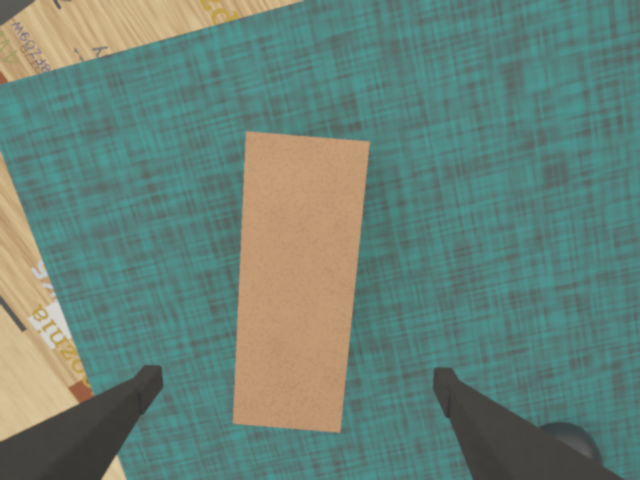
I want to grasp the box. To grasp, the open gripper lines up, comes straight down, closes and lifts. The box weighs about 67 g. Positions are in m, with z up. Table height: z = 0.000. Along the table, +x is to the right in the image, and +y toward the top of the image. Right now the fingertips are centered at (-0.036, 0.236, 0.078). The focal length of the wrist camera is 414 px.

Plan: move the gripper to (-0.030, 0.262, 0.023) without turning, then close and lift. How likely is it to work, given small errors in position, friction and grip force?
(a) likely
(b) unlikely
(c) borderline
a
